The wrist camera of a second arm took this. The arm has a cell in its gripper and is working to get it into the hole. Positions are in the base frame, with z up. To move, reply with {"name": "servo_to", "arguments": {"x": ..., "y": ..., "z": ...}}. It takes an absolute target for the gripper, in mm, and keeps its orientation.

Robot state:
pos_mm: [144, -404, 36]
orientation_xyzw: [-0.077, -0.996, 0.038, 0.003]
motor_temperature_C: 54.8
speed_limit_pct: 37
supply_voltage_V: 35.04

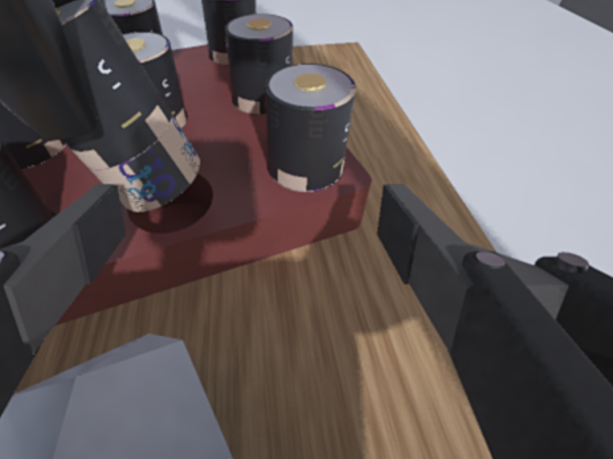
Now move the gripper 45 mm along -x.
{"name": "servo_to", "arguments": {"x": 99, "y": -404, "z": 36}}
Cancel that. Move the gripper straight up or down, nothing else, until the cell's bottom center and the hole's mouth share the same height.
{"name": "servo_to", "arguments": {"x": 144, "y": -404, "z": 24}}
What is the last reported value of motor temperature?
54.8 C
